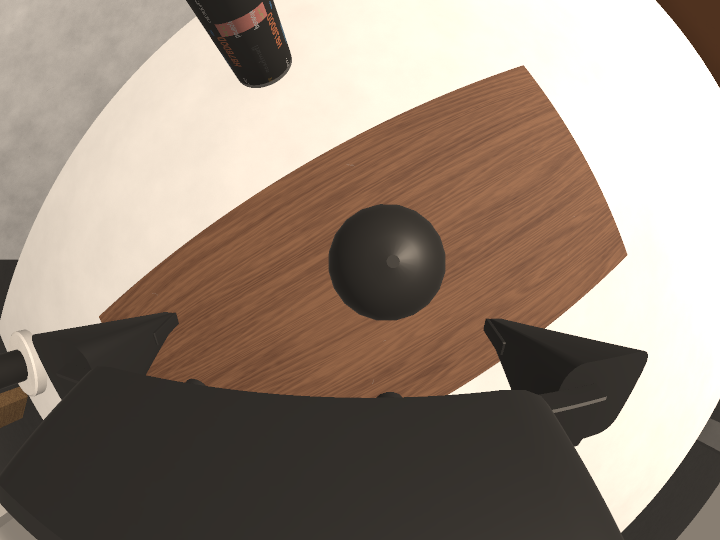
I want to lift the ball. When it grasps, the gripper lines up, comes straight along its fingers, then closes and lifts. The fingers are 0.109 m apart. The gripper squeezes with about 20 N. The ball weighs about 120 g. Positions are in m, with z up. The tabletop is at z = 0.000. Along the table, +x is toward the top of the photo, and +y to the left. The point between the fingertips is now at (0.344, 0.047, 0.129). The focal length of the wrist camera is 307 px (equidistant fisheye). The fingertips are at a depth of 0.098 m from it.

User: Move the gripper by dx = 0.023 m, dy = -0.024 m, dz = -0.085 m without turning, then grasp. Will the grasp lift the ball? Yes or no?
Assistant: Yes
